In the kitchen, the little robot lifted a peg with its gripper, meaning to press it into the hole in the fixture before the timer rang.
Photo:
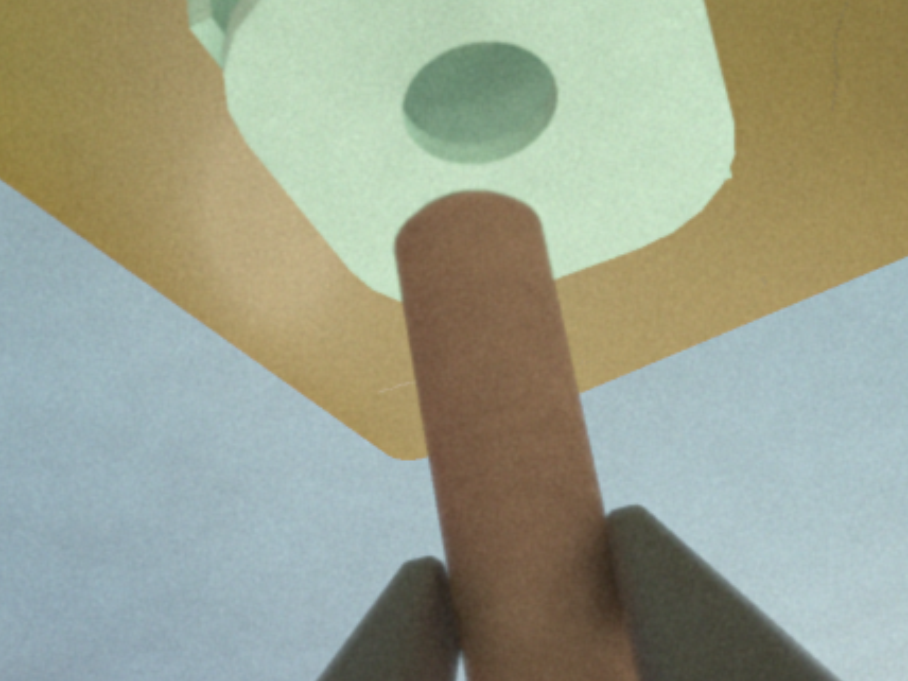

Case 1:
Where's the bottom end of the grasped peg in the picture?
[466, 228]
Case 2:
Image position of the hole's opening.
[480, 106]
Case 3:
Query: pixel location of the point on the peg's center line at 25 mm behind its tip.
[500, 404]
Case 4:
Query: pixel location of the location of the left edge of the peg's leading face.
[408, 239]
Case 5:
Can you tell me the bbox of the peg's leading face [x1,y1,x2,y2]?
[407, 189, 523, 263]
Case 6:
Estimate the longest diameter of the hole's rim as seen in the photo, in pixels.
157
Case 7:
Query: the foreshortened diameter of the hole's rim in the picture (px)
120
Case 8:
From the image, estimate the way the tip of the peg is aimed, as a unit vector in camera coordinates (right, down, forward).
[-0.18, -0.93, 0.32]
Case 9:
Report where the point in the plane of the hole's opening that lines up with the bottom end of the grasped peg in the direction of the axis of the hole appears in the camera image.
[443, 114]
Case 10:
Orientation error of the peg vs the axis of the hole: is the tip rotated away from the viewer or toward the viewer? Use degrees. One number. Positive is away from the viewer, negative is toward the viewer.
-5
